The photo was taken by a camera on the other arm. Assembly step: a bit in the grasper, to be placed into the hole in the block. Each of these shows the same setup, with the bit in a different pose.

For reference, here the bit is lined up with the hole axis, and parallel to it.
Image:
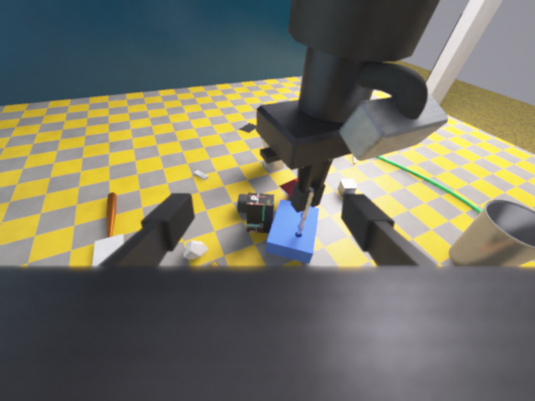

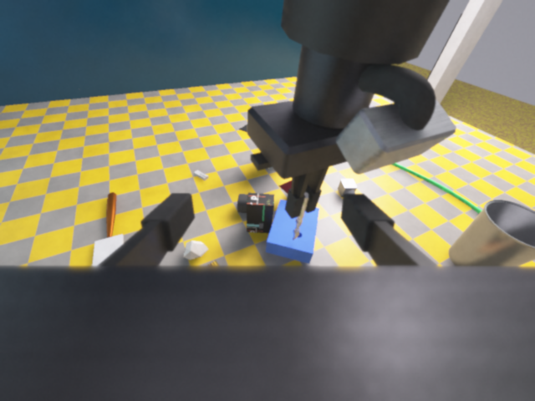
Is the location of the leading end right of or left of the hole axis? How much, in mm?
left, 3.6 mm
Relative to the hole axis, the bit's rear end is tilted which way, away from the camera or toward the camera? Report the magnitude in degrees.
0°
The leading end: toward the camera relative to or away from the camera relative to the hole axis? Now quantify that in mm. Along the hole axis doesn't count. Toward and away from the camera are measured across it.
toward, 12.6 mm
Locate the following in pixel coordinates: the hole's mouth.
[298, 234]

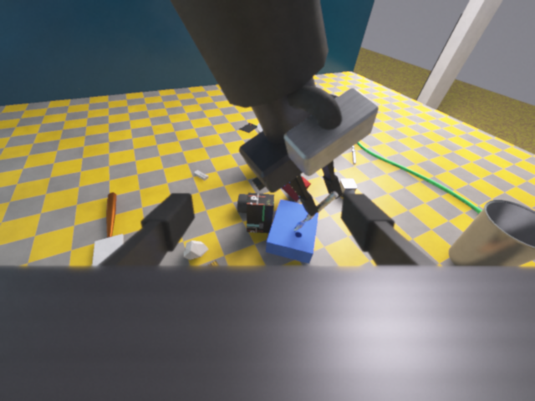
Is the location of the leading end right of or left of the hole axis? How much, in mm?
left, 5.9 mm
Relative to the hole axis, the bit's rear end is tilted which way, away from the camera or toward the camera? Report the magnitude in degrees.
away, 11°
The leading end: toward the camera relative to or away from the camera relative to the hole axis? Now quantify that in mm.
away, 6.0 mm
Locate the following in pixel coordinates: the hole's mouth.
[298, 234]

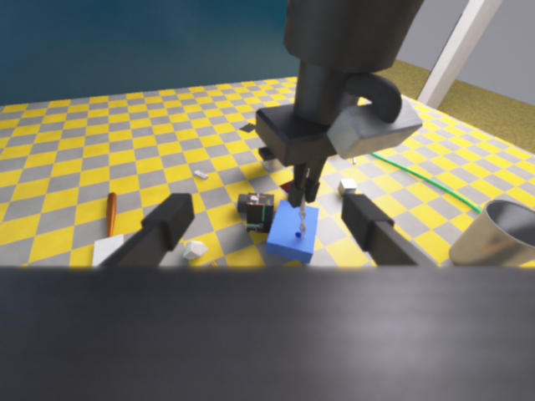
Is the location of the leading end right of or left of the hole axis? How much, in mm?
right, 5.9 mm
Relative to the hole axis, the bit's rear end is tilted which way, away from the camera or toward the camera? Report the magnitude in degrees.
away, 21°
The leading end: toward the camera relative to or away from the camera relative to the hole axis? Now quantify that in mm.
toward, 3.1 mm
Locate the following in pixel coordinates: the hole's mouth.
[298, 234]

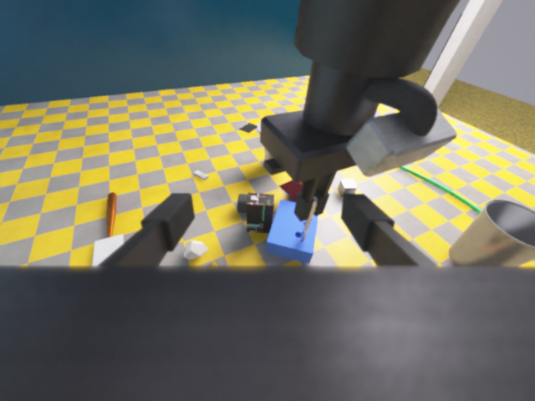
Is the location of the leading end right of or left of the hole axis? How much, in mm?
right, 5.9 mm
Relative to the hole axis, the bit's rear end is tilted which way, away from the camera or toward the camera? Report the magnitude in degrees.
0°
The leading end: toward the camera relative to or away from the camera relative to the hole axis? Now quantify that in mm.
toward, 6.1 mm
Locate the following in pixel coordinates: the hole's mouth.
[298, 234]

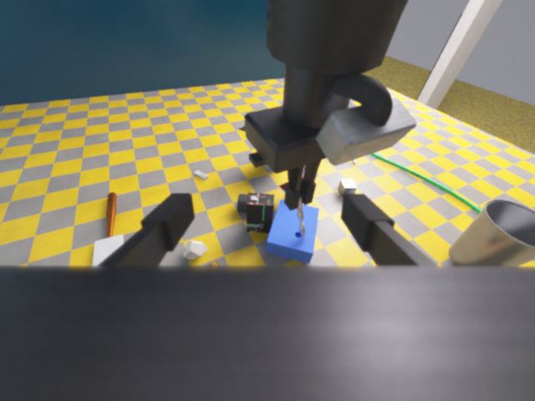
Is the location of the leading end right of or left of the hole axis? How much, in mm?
right, 6.5 mm
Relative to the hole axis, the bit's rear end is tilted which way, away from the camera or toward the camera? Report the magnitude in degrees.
away, 18°
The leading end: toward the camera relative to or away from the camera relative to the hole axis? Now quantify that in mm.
toward, 5.7 mm
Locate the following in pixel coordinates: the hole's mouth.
[298, 234]

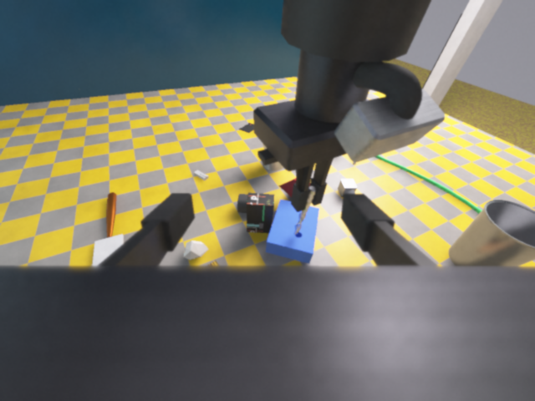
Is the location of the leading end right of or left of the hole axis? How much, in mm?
left, 4.0 mm
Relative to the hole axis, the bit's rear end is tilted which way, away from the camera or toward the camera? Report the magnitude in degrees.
away, 4°
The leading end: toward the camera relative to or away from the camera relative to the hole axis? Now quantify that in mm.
toward, 2.8 mm
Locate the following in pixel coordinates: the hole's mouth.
[298, 234]

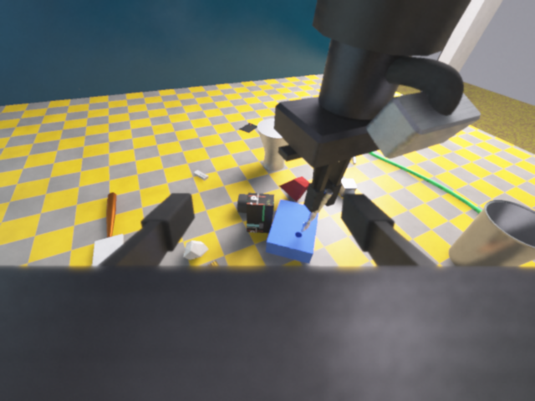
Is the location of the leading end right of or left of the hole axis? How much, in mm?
right, 3.4 mm
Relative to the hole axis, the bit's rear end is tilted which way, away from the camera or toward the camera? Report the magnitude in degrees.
0°
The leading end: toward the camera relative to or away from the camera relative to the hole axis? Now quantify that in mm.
away, 1.8 mm
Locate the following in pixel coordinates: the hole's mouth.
[298, 234]
